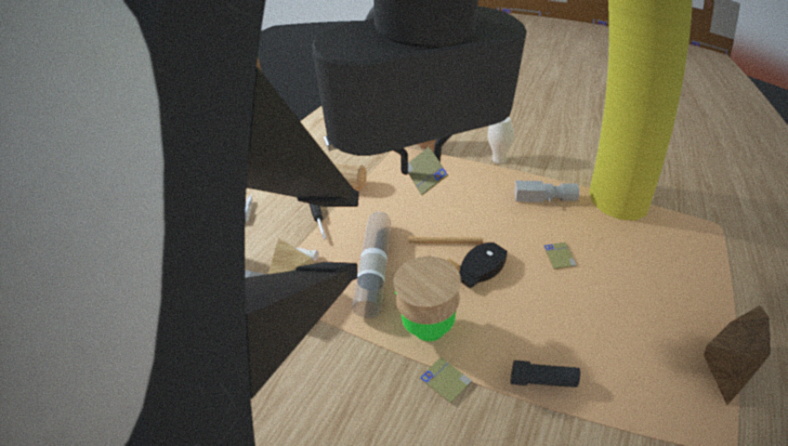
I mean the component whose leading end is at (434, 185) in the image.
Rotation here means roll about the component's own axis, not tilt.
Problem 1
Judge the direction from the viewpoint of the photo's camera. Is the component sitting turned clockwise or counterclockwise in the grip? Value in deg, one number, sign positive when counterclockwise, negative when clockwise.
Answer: 32

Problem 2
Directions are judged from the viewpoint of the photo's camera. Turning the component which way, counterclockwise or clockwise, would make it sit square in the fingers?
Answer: Clockwise

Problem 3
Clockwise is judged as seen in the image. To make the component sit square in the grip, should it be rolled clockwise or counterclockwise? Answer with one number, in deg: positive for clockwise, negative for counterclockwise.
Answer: 32
